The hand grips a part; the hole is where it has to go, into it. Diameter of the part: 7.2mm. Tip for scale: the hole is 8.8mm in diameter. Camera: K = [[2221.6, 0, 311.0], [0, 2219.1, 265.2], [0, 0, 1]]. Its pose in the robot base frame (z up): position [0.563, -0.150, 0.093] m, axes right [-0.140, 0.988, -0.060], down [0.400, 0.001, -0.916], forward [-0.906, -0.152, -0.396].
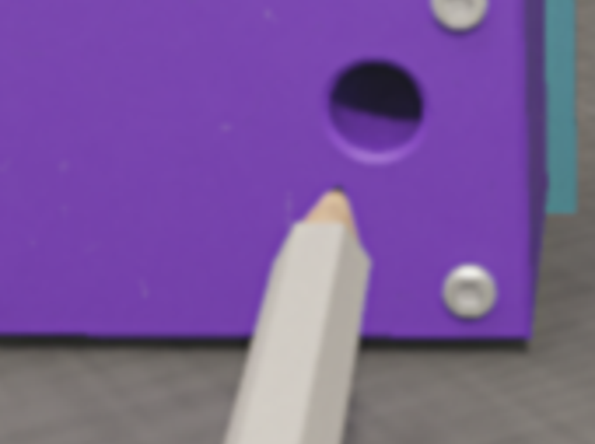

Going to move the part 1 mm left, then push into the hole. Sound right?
No. That move goes the wrong way. Swing the part's rear end 2.3° left and 3.7° farther from the camera, pivoting on its leading end. Shift the part 1 mm right. Then guide it straight in.
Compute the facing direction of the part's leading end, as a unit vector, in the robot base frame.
[-1.00, -0.06, -0.05]
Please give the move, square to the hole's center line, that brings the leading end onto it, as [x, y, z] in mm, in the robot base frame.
[0.0, 0.8, 0.0]
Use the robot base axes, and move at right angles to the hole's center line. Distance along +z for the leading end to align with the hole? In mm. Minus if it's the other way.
0
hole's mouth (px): (375, 110)
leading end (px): (338, 188)
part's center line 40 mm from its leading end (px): (295, 384)
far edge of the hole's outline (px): (360, 153)
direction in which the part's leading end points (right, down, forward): [0.08, -0.36, 0.93]
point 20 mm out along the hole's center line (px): (347, 192)
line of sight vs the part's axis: 19.4°
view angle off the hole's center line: 20.8°
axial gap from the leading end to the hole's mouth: 19 mm
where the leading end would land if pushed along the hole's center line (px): (365, 110)
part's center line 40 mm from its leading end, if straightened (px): (261, 409)
